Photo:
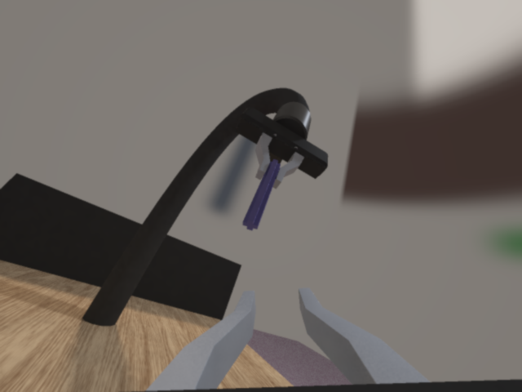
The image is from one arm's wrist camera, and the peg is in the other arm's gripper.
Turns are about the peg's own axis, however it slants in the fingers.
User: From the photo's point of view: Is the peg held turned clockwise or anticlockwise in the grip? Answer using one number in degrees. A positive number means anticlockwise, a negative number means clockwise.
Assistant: +19.4
